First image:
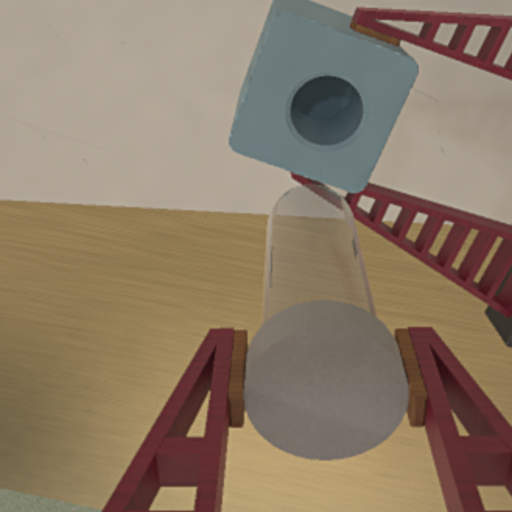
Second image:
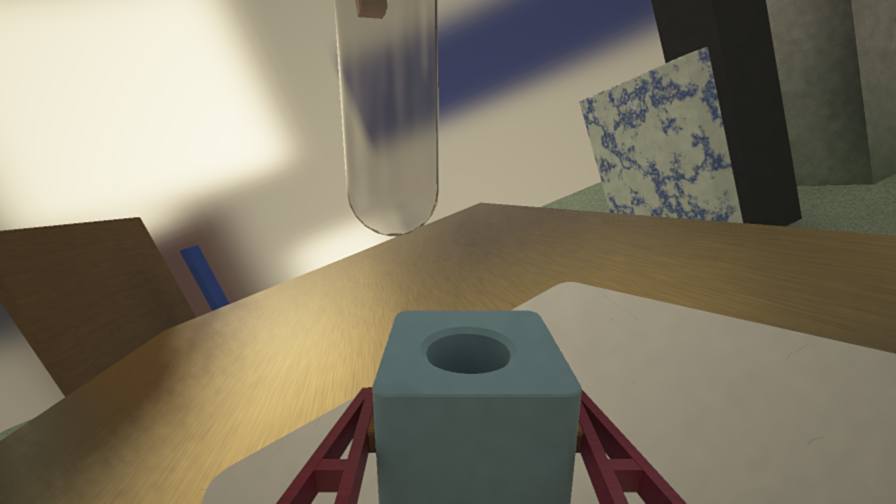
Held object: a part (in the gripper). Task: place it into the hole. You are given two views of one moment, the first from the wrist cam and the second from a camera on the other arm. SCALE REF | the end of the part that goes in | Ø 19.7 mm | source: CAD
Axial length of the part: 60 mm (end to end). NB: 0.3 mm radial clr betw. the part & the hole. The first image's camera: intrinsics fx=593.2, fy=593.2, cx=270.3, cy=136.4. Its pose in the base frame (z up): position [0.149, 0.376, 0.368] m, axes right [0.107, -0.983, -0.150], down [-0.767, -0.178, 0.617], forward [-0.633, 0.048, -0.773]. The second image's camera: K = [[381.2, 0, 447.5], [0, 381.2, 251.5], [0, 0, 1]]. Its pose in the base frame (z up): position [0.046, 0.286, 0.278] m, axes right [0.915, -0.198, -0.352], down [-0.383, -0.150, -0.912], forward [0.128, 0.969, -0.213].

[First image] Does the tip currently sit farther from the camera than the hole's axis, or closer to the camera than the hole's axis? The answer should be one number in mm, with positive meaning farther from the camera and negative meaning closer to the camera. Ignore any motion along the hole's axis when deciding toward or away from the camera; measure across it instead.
14.2

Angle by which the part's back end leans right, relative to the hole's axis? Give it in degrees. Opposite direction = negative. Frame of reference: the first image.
-0.5

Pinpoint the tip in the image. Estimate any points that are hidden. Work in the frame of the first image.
(309, 208)

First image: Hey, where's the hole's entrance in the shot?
(327, 112)

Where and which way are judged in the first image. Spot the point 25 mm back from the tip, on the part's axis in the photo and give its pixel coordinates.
(314, 264)

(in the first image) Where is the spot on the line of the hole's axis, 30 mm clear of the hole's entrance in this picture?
(337, 151)

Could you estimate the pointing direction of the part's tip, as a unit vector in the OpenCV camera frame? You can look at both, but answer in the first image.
[0.02, -0.33, 0.94]

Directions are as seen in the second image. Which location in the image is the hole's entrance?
(468, 347)

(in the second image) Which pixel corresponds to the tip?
(395, 234)

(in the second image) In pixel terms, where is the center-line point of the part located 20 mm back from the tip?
(391, 141)

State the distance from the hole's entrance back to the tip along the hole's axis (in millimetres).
27.5

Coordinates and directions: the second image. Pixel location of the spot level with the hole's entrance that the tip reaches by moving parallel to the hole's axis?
(399, 347)

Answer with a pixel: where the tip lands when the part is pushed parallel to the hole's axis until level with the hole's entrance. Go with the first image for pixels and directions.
(304, 165)

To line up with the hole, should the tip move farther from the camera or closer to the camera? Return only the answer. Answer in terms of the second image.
closer

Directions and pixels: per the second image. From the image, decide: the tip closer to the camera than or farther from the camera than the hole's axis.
farther
